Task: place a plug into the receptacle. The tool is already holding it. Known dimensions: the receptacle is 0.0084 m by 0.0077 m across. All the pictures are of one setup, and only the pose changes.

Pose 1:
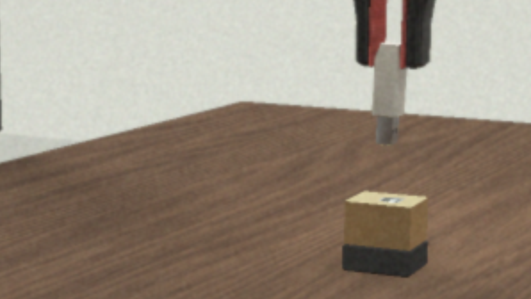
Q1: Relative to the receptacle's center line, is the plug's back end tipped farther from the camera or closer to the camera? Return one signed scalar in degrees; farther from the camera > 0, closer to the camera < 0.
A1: -1

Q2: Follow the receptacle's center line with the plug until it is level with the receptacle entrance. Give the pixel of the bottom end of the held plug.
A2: (384, 198)

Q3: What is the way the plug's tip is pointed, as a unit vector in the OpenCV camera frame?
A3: [-0.05, 0.96, 0.28]

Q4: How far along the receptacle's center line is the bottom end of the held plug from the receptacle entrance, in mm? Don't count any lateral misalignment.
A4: 23 mm

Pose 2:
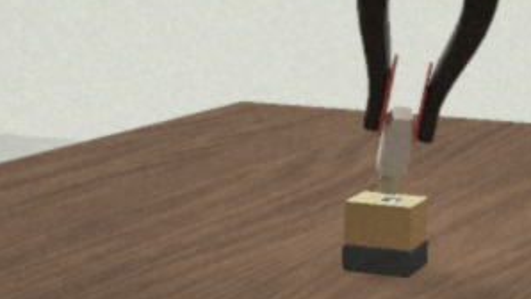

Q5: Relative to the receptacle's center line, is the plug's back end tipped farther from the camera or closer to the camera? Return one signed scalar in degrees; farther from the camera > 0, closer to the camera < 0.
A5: -32

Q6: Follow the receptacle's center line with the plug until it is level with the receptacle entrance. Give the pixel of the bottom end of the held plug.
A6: (386, 199)

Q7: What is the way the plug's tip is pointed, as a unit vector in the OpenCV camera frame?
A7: [-0.11, 0.67, 0.73]

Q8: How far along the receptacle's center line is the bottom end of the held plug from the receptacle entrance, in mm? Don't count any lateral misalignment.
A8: 5 mm

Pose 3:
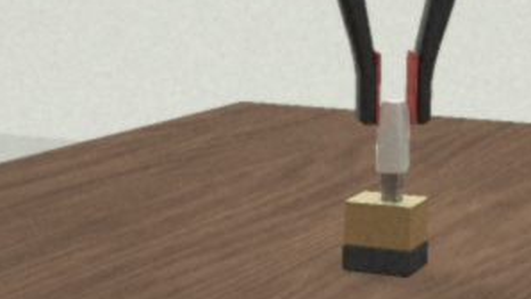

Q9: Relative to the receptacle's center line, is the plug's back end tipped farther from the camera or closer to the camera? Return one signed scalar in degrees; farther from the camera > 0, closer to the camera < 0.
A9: 0

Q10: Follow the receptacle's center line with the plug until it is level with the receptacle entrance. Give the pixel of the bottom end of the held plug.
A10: (391, 199)

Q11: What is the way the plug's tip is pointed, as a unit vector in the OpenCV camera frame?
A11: [-0.01, 0.96, 0.26]

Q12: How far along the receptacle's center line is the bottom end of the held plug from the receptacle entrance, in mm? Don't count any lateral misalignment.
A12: 0 mm

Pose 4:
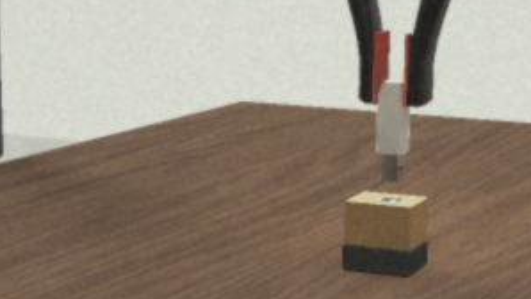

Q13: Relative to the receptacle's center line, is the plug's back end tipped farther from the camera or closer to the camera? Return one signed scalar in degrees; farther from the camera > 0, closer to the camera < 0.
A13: 0

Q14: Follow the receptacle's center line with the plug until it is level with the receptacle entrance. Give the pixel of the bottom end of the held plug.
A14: (391, 199)

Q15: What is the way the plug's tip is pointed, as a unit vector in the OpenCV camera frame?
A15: [-0.01, 0.96, 0.26]

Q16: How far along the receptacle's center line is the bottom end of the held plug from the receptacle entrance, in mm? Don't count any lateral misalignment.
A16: 8 mm

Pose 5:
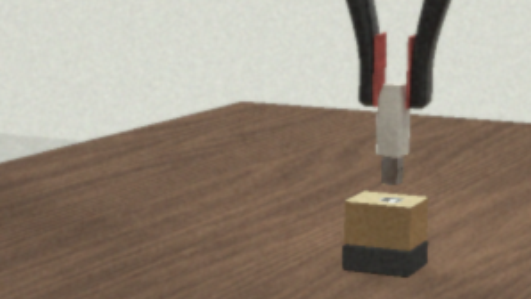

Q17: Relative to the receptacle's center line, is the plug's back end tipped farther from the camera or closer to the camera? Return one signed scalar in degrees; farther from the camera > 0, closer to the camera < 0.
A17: 0

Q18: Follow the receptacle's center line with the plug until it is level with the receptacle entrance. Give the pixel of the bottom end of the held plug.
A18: (391, 200)

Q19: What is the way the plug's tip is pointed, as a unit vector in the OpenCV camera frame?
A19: [-0.02, 0.97, 0.26]

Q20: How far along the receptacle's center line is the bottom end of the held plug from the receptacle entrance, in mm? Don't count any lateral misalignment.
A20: 7 mm

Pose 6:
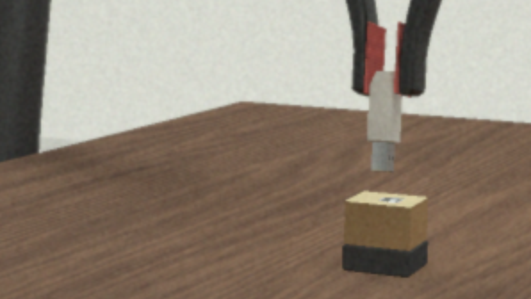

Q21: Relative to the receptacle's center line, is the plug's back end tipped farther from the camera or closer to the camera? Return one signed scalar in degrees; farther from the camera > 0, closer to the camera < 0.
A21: 13

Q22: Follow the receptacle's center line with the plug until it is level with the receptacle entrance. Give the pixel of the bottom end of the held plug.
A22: (381, 199)

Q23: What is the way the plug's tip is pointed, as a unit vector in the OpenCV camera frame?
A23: [-0.05, 1.00, 0.04]

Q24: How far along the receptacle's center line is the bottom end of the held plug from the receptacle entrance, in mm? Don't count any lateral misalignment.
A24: 12 mm

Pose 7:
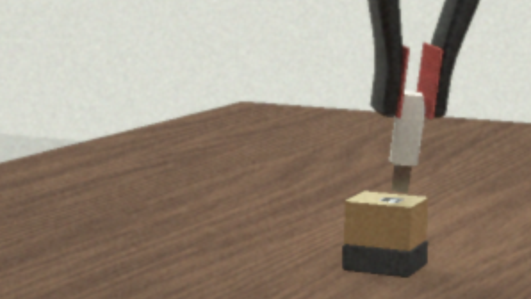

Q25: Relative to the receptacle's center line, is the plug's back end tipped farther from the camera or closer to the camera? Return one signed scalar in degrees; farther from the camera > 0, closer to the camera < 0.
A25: -3

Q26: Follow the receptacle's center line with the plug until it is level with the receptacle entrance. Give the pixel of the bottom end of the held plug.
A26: (399, 196)

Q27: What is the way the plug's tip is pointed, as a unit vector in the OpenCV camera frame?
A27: [-0.11, 0.94, 0.32]

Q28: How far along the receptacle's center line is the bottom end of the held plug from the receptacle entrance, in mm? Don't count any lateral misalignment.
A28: 3 mm

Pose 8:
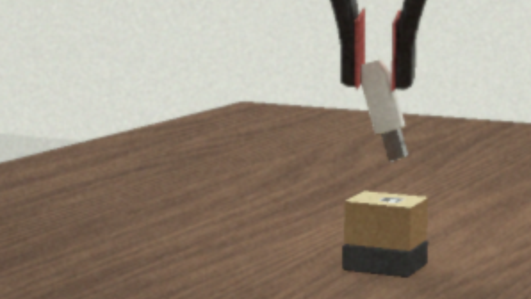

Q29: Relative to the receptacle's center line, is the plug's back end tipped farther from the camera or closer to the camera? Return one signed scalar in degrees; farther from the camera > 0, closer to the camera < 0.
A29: 6

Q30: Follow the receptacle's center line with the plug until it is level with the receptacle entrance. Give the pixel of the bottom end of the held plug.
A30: (397, 199)

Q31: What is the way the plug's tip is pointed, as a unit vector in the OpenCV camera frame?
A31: [0.28, 0.95, 0.14]

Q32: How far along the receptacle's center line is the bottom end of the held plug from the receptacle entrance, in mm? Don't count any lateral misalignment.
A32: 17 mm
